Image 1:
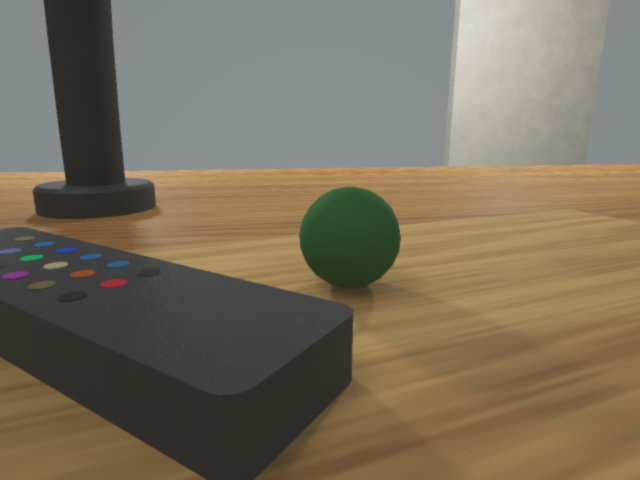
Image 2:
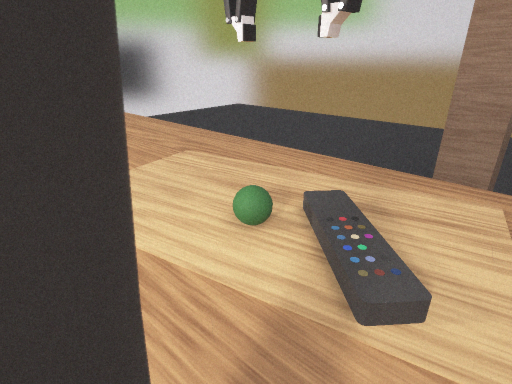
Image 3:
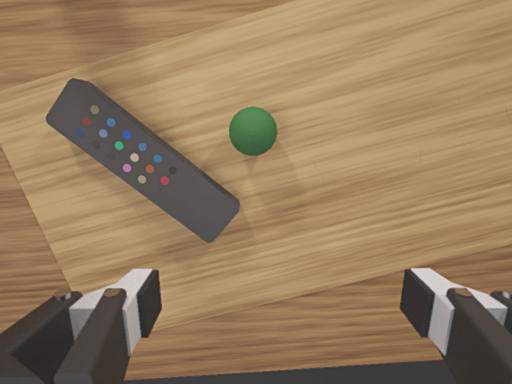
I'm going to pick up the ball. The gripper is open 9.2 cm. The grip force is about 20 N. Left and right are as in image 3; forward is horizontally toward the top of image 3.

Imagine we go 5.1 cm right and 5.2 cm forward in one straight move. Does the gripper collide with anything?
No.
